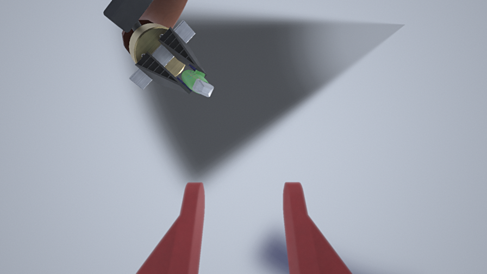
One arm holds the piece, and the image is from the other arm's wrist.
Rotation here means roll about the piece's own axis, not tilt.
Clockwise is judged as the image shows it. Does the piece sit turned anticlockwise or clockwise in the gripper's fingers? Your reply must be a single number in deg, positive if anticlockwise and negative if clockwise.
18
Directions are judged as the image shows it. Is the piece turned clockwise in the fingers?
no
